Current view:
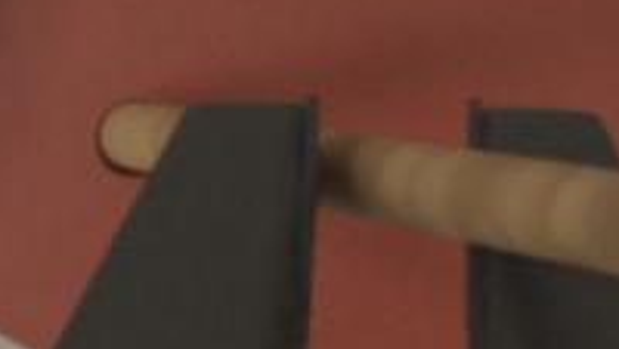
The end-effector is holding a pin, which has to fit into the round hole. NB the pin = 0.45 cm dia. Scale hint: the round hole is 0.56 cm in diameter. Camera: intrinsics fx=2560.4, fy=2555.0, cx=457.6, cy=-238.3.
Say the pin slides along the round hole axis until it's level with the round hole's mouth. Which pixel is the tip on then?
(134, 131)
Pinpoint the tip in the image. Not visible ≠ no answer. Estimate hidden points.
(131, 134)
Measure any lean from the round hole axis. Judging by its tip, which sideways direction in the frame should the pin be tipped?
Right
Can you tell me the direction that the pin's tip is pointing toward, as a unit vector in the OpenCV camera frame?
[-0.43, 0.07, 0.90]
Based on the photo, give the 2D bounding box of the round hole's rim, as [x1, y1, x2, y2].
[95, 99, 173, 177]
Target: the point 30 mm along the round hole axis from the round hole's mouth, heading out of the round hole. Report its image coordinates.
(82, 190)
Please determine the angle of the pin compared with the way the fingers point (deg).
44 degrees
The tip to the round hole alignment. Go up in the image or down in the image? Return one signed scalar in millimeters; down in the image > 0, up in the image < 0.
0.5
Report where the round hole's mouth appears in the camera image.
(134, 138)
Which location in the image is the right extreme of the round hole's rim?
(173, 138)
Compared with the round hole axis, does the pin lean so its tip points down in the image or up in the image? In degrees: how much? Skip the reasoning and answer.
down, 2 degrees
